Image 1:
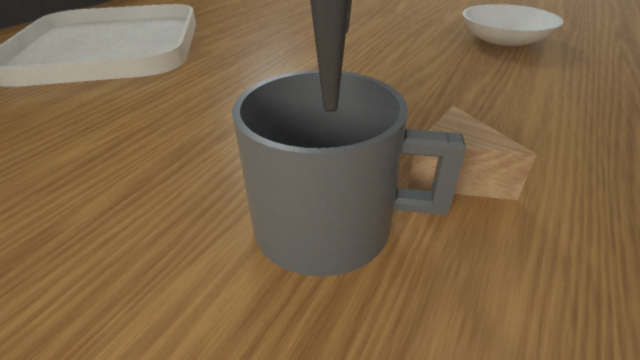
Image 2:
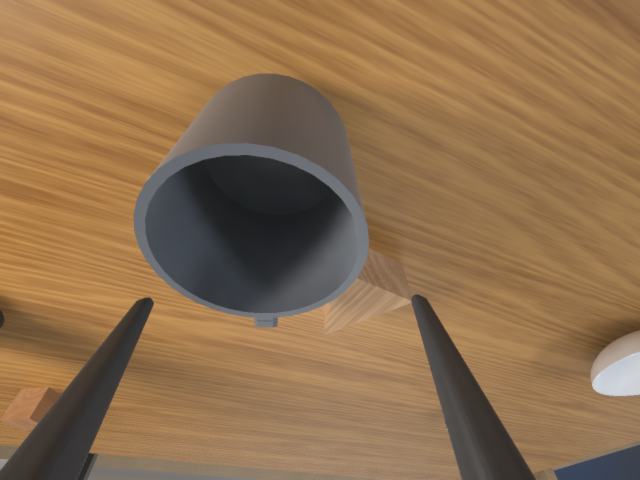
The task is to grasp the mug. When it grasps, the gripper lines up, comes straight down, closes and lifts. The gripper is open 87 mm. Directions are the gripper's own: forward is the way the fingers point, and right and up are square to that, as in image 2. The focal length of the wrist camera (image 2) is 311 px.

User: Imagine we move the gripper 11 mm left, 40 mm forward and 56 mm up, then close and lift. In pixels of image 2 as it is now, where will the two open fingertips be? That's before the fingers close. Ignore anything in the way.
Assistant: [107, 87] and [383, 88]

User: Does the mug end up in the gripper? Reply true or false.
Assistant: false

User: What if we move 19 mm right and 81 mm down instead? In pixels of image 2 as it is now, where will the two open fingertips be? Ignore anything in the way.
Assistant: [245, 400] and [416, 397]

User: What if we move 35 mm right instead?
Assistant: [259, 299] and [514, 297]

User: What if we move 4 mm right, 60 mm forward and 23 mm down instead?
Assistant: [218, 237] and [382, 236]

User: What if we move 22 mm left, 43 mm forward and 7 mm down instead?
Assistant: [145, 234] and [337, 233]

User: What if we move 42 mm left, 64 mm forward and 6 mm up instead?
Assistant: [110, 184] and [294, 184]

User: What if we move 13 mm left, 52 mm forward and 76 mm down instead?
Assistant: [205, 310] and [345, 308]

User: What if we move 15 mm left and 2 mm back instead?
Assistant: [102, 306] and [367, 304]

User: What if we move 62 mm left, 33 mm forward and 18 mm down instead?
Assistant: [56, 268] and [250, 267]
